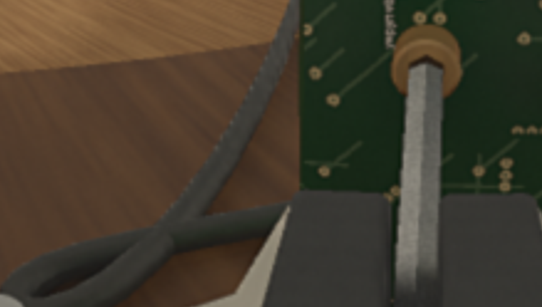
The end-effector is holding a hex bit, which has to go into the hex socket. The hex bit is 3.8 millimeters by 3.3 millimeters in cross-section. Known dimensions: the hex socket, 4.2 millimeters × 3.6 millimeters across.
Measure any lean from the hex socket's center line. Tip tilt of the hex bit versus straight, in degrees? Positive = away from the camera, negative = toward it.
-24°
